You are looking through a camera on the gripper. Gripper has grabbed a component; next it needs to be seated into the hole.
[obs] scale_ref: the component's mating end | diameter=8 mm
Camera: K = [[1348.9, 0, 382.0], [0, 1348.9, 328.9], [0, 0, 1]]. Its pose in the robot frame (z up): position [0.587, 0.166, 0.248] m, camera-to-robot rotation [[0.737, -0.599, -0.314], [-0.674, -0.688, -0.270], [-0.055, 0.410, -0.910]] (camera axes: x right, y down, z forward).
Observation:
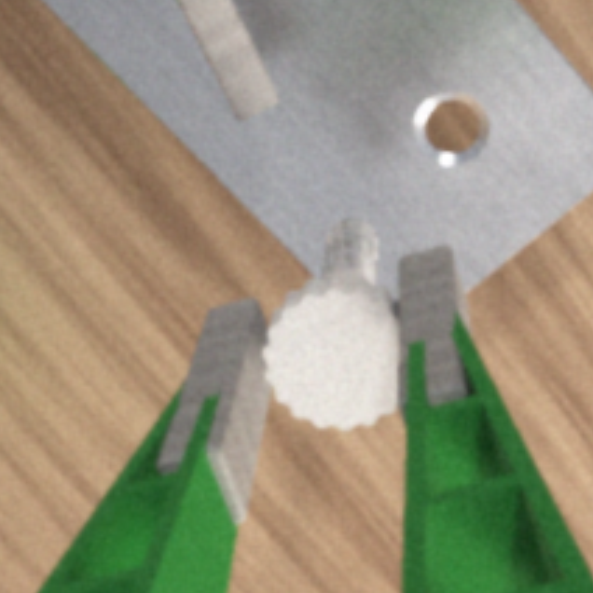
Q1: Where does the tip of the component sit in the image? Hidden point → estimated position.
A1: [352, 241]
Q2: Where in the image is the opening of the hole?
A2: [452, 128]
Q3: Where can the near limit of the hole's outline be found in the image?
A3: [455, 101]
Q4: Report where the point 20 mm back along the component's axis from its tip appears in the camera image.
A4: [347, 289]
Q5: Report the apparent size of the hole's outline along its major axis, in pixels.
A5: 56
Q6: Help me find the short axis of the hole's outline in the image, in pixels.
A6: 54
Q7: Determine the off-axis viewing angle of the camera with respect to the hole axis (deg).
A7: 15.8
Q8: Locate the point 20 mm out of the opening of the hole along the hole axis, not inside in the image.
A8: [451, 164]
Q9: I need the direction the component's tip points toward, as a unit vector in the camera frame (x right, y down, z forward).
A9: [0.01, -0.40, 0.92]
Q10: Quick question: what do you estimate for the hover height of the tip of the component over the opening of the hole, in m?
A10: 0.027
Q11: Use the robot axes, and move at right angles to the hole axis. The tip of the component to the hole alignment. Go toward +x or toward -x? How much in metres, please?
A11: 0.018 m +x
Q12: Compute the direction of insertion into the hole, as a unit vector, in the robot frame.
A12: [0.00, 0.00, -1.00]
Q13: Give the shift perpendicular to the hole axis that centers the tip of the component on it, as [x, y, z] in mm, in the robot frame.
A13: [18.0, -2.4, 0.0]
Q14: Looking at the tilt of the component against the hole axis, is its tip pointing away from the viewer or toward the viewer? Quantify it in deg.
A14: 1.0° away
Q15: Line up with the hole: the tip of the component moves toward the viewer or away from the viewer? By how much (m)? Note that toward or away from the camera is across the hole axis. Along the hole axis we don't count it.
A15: 0.012 m toward
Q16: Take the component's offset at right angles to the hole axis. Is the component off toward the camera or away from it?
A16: away
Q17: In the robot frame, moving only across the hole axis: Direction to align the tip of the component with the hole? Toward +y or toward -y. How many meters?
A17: 0.002 m -y
